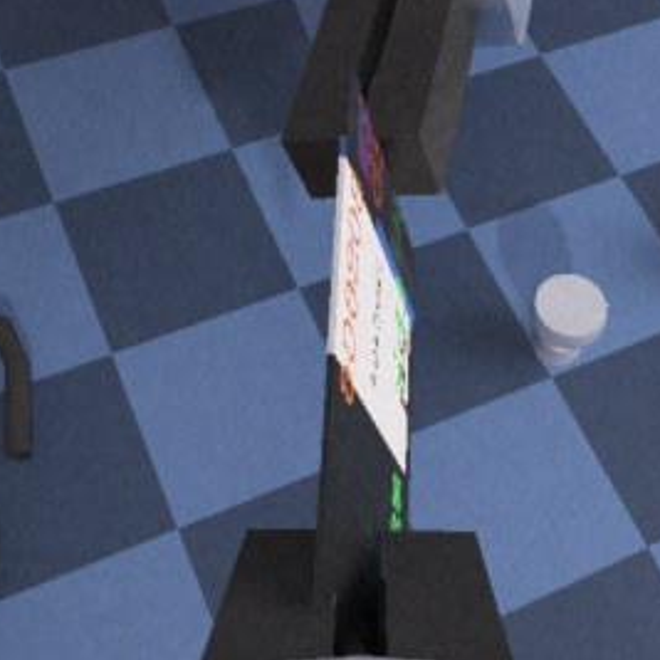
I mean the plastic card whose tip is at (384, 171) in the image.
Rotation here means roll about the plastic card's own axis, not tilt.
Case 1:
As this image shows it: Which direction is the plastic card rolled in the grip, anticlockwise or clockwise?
anticlockwise

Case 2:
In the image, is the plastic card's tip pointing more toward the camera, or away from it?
away

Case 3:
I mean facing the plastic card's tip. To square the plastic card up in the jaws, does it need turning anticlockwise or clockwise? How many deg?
anticlockwise, 13°
